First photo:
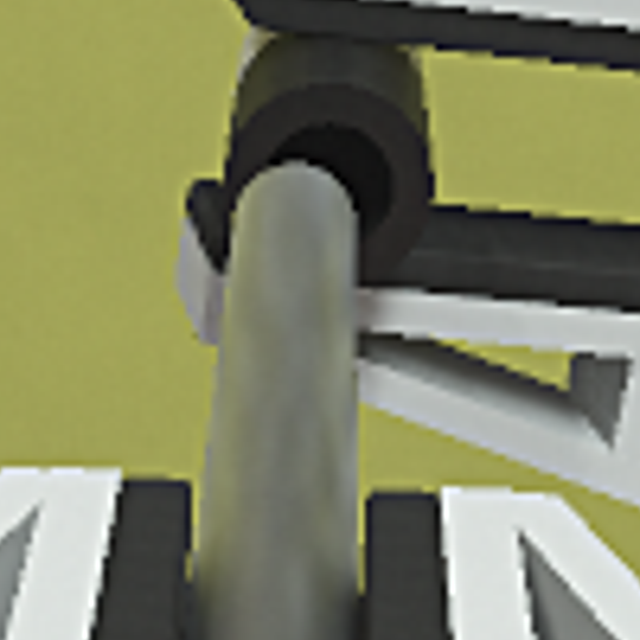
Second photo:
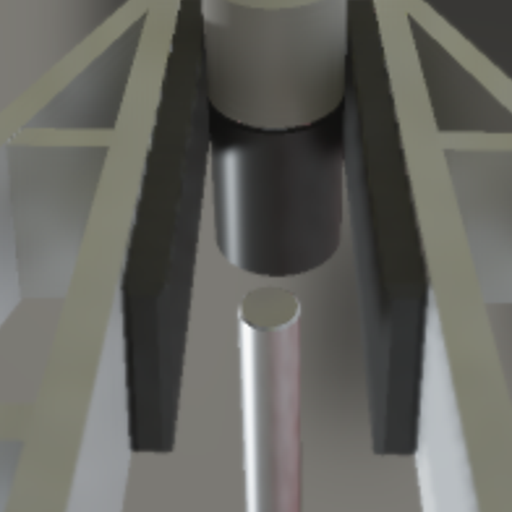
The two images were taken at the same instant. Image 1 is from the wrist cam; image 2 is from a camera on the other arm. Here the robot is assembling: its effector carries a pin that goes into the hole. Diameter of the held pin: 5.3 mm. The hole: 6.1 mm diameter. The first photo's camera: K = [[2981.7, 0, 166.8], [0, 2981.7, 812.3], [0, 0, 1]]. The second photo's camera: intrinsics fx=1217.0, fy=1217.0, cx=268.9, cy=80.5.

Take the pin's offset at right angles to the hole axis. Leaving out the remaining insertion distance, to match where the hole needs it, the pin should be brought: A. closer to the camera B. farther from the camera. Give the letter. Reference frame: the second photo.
A
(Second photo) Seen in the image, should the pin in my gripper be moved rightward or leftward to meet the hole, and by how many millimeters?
Rightward, 0.8 mm
